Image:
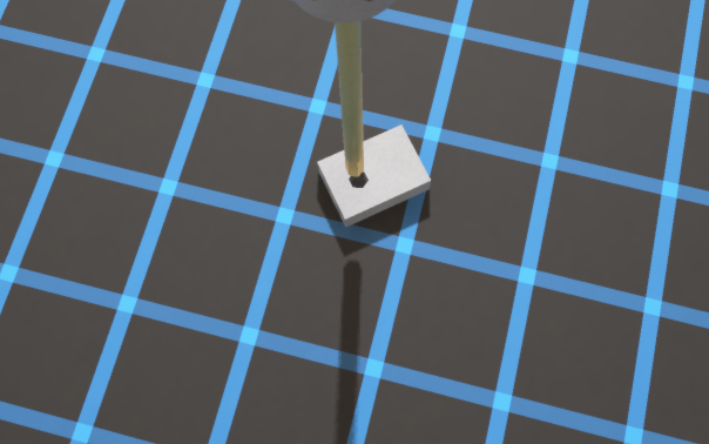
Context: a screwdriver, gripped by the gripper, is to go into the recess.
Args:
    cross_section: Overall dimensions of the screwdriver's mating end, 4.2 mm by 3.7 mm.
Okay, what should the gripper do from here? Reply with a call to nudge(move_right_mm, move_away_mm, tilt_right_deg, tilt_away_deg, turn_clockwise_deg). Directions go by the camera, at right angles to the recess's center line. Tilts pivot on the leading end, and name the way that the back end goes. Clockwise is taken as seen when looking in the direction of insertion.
nudge(0.8, 1.0, 0, 0, -4)

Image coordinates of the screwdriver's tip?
(354, 169)

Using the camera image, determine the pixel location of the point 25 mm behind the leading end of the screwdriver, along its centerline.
(352, 128)

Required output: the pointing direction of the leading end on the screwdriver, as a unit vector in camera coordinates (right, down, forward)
[0.00, 0.38, 0.93]

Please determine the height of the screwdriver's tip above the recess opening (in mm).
10

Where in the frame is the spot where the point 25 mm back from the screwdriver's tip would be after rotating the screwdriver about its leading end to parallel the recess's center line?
(353, 128)

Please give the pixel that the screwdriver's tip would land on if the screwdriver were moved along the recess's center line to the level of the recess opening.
(355, 183)

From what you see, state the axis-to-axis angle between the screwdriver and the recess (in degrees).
0
